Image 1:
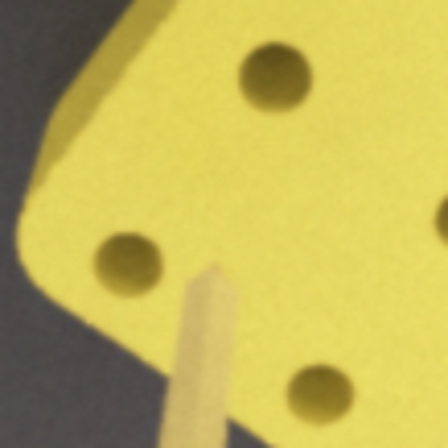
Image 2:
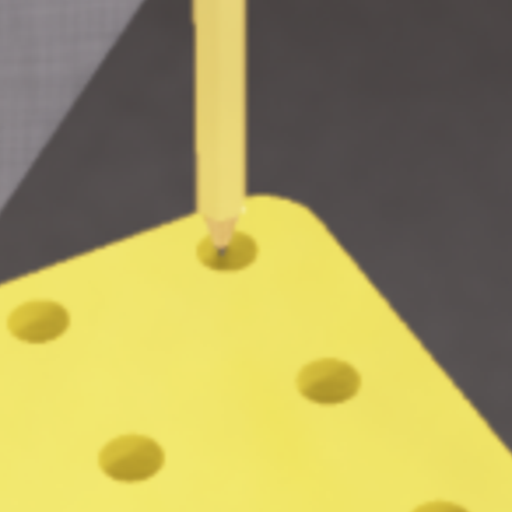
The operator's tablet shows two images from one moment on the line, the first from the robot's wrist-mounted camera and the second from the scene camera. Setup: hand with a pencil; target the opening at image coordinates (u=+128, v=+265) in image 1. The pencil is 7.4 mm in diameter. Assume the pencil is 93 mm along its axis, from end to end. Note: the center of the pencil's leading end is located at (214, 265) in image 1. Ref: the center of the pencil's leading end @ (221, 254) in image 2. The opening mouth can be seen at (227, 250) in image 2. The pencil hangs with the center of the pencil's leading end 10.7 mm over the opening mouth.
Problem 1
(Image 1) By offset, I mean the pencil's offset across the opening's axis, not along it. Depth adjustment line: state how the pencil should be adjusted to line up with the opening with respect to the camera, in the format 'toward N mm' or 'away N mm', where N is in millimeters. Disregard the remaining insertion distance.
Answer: away 5.9 mm
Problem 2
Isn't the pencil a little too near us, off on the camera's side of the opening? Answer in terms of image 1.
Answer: Yes
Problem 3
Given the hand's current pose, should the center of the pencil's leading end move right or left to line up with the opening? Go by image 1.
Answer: left
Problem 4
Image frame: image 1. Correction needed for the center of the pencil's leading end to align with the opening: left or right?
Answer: left
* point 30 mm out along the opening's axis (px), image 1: (112, 371)
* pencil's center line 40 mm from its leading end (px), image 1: (195, 424)
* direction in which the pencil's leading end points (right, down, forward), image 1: [0.06, -0.40, 0.92]
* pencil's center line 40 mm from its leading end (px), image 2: (220, 25)
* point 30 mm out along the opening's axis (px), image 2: (224, 94)
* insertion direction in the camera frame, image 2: [0.06, 0.63, 0.77]
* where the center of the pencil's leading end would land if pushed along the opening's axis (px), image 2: (222, 307)
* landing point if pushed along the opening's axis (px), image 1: (216, 231)
